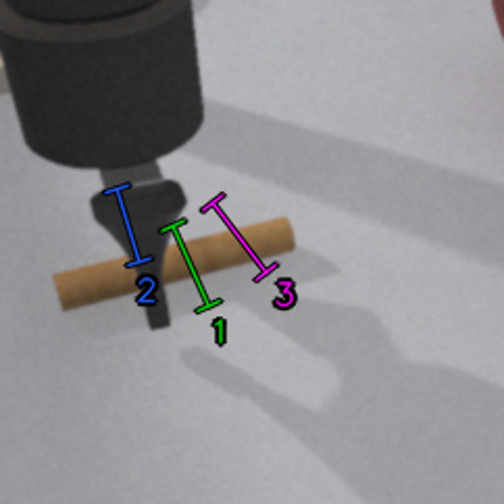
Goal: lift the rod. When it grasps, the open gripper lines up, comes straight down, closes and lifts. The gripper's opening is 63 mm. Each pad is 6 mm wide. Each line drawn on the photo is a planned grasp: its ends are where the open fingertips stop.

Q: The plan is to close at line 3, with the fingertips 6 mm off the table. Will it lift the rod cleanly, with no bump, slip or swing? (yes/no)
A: yes
